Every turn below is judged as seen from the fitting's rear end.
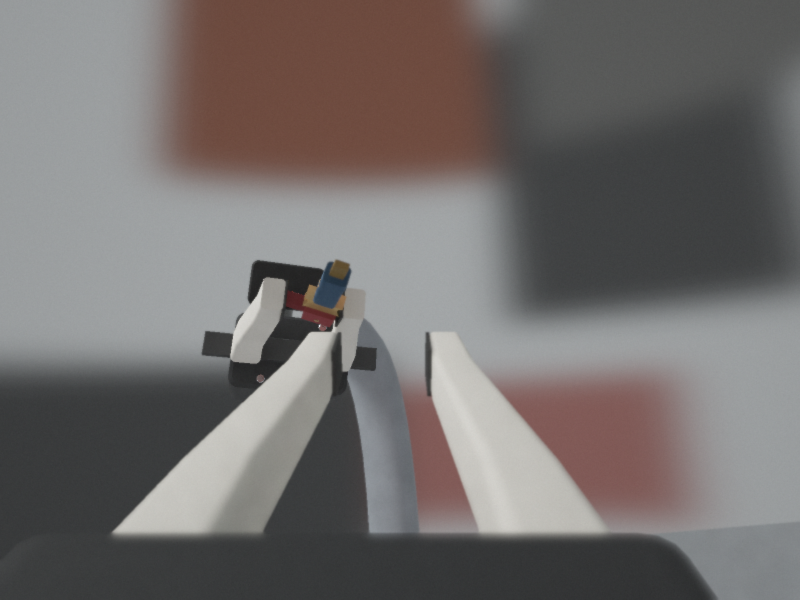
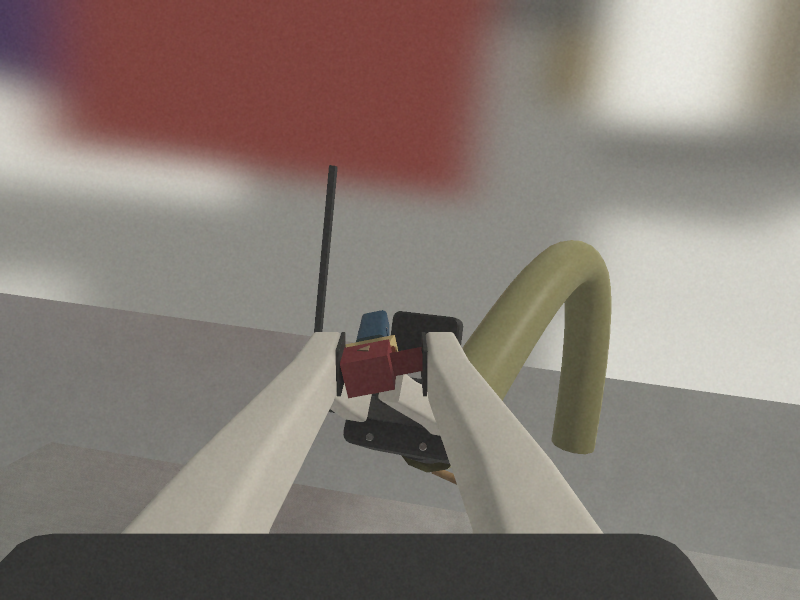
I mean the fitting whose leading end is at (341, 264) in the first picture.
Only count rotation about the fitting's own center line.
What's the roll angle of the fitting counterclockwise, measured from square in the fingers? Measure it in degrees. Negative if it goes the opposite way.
11
